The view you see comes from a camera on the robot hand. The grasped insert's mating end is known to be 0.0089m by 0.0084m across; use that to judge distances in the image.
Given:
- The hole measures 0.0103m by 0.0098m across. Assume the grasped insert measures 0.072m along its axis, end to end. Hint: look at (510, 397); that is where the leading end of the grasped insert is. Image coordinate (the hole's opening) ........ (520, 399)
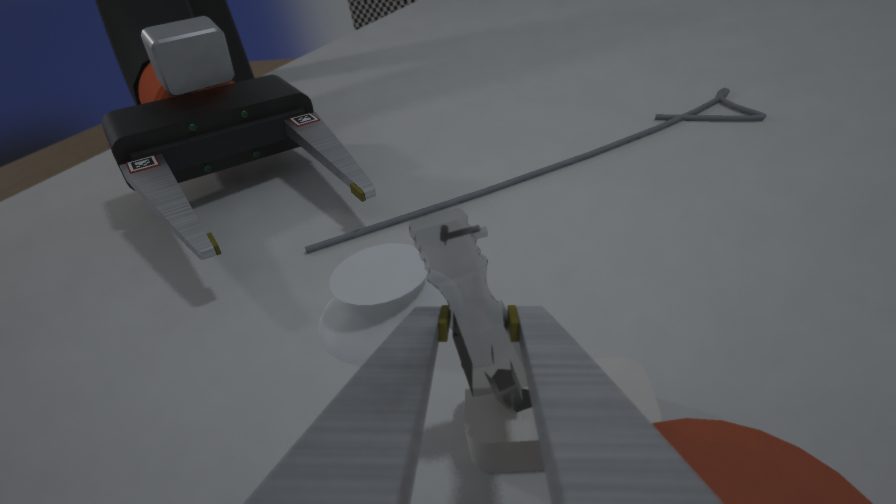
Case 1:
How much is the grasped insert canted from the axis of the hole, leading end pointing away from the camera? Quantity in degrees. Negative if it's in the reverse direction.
+3
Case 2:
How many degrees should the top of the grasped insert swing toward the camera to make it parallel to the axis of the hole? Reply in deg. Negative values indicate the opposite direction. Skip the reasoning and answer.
-3
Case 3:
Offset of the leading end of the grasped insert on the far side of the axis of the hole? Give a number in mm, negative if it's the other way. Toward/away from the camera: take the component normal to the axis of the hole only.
+0.2
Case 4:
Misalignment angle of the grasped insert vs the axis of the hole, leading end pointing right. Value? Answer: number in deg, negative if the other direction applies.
+10
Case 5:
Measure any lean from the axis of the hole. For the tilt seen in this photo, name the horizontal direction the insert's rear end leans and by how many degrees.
Left, 10°
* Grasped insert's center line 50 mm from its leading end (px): (463, 284)
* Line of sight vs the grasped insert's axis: 39°
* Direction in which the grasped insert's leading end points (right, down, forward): [0.32, 0.76, 0.56]
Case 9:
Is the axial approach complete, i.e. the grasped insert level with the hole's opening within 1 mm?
Yes
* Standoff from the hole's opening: 0.9 mm
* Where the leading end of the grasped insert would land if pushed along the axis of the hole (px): (511, 399)
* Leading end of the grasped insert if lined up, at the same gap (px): (520, 397)
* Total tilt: 10°
